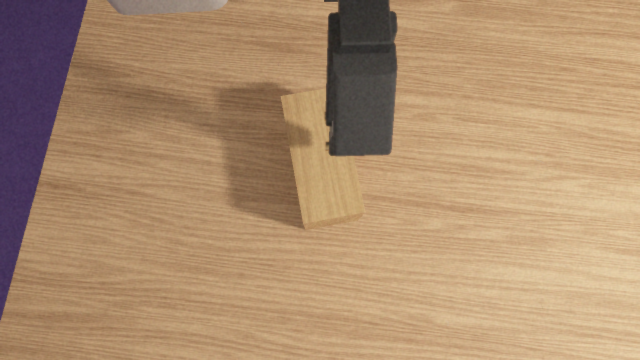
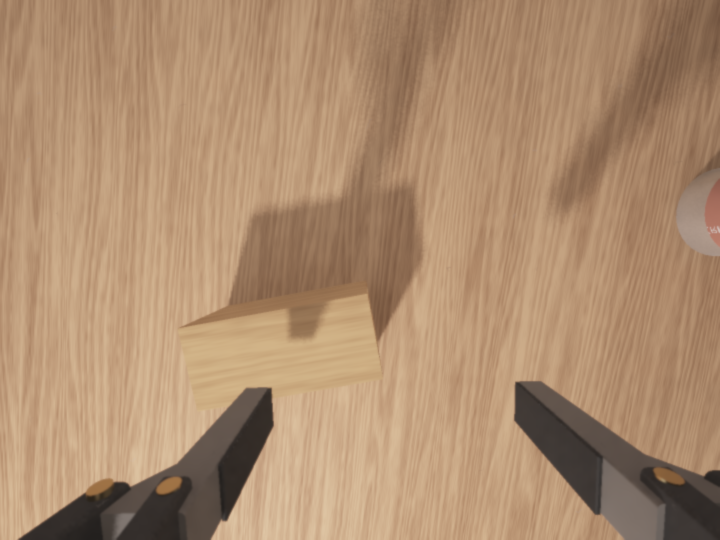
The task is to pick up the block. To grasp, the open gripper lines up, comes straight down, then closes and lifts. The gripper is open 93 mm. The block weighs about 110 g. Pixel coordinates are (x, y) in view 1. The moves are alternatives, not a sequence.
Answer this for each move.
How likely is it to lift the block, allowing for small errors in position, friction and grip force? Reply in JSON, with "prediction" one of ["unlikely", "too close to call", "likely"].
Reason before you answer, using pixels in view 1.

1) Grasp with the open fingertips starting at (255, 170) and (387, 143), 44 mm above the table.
Way in: clear.
The fingers overlap it by 7 mm from their tips.
Width at the pads: 40 mm
Once gripped, the pads press on it head-on.
Weight: about 110 g
Center of mass: (321, 161), 1 mm horizontally from the middle of where it's gripped
The pads can hold that.
Answer: {"prediction": "likely"}

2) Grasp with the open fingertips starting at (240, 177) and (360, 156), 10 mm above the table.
Way in: clear.
The fingers overlap it by 40 mm from their tips.
Width at the pads: 40 mm
Once gripped, the pads press on it head-on.
Weight: about 110 g
Center of mass: (321, 161), 3 mm horizontally from the middle of where it's gripped
The pads can hold that.
Answer: {"prediction": "likely"}

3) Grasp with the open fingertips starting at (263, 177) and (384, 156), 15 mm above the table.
Way in: clear.
The fingers overlap it by 35 mm from their tips.
Width at the pads: 40 mm
Once gripped, the pads press on it head-on.
Weight: about 110 g
Center of mass: (321, 161), 2 mm horizontally from the middle of where it's gripped
The pads can hold that.
Answer: {"prediction": "likely"}

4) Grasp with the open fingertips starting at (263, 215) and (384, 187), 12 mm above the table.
Way in: clear.
The fingers overlap it by 39 mm from their tips.
Width at the pads: 41 mm
Once gripped, the pads press on it head-on.
Weight: about 110 g
Center of mass: (321, 161), 27 mm horizontally from the middle of where it's gripped
The pads can hold that.
Answer: {"prediction": "likely"}

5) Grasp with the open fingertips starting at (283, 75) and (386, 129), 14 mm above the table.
Way in: clear.
The fingers overlap it by 37 mm from their tips.
They meet a corner or a slope.
That's too steep for friction to hold.
Answer: {"prediction": "unlikely"}
